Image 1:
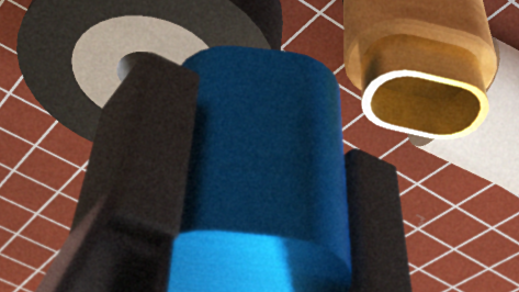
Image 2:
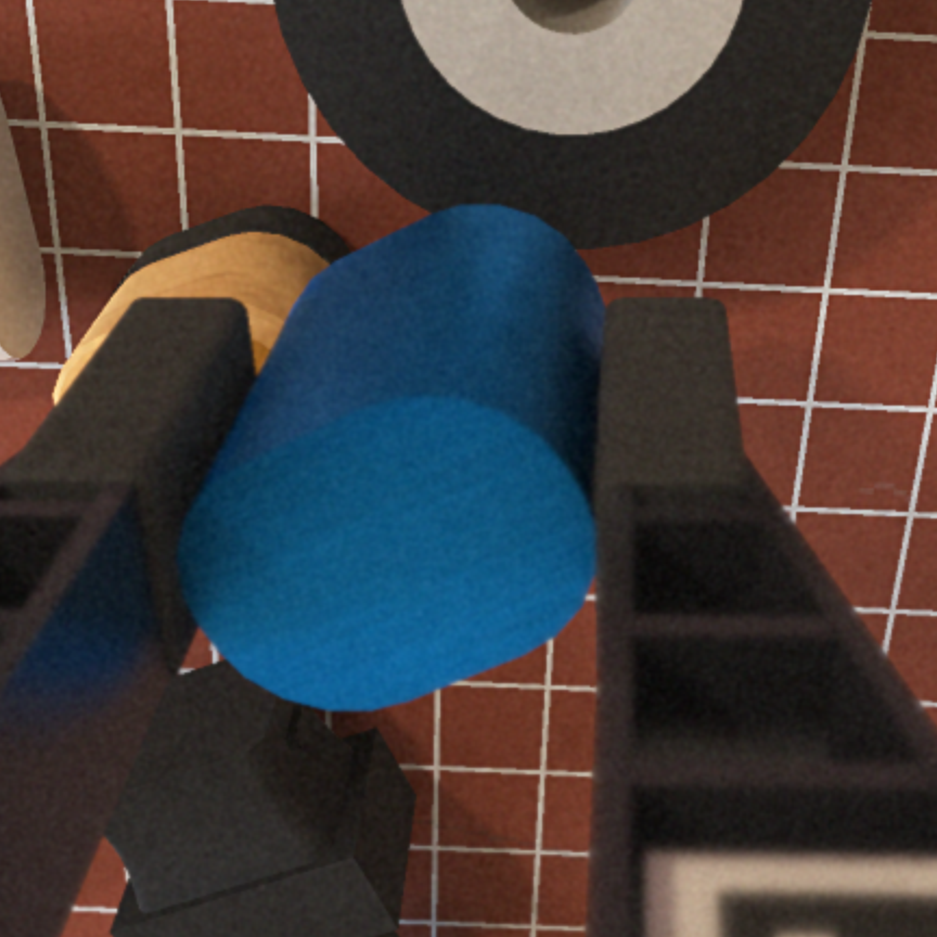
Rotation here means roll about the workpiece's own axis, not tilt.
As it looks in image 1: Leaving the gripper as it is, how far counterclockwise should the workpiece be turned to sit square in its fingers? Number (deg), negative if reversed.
-27
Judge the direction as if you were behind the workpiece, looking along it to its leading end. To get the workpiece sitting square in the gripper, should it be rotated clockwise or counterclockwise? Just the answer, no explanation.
clockwise
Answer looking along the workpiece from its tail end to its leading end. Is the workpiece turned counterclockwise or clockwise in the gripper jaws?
counterclockwise
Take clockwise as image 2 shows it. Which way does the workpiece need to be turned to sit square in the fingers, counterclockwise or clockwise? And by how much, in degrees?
clockwise, 27 degrees
